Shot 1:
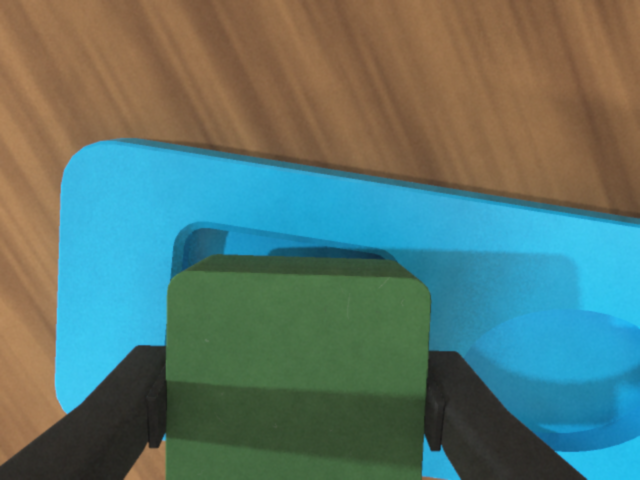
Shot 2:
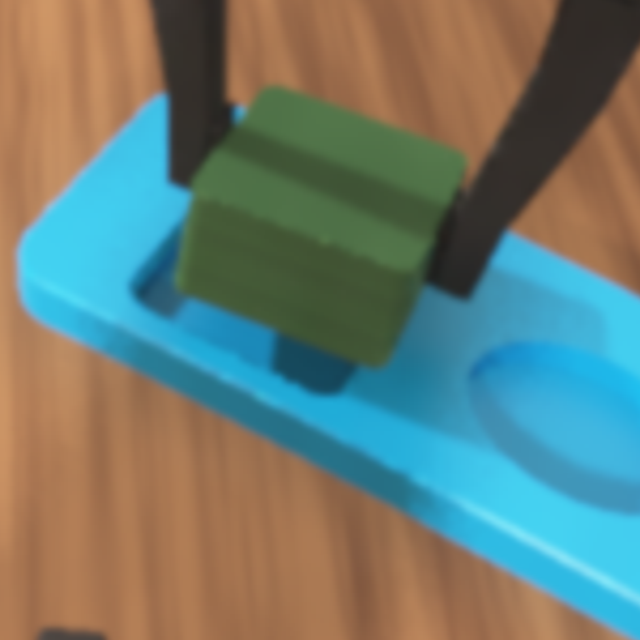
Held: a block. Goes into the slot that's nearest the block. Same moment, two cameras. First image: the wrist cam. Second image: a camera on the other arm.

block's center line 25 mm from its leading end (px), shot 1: (296, 400)
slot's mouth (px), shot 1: (276, 340)
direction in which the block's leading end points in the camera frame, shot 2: [-0.06, 0.65, 0.76]
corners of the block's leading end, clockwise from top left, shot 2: (248, 175), (442, 248), (383, 375), (168, 290)
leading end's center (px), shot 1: (300, 357)
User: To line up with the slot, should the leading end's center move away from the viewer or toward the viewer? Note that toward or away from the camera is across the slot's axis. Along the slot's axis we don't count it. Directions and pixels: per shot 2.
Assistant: away
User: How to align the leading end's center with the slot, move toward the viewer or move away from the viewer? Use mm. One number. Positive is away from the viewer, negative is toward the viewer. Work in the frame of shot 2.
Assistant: 2.7
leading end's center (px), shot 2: (312, 268)
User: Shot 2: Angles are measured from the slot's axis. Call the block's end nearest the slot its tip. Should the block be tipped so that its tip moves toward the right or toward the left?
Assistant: Its tip should move toward the right.
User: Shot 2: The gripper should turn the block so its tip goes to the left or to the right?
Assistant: So the tip goes to the right.
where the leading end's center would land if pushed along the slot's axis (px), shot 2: (308, 285)
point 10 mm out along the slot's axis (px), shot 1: (272, 360)
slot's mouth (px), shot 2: (285, 271)
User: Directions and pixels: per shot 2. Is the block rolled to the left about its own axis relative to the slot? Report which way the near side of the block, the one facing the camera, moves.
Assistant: no
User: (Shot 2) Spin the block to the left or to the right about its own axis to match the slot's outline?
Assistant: left
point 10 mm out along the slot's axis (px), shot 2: (290, 240)
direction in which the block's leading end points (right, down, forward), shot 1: [-0.01, -0.09, 1.00]
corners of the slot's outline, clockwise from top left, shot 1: (183, 226), (397, 259), (359, 442), (166, 415)
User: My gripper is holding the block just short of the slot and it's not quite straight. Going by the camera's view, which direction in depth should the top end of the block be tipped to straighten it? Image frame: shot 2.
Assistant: Toward the camera
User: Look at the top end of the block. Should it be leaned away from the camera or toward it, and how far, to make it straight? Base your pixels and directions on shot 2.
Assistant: Toward the camera, 9 degrees
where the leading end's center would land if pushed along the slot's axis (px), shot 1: (301, 346)
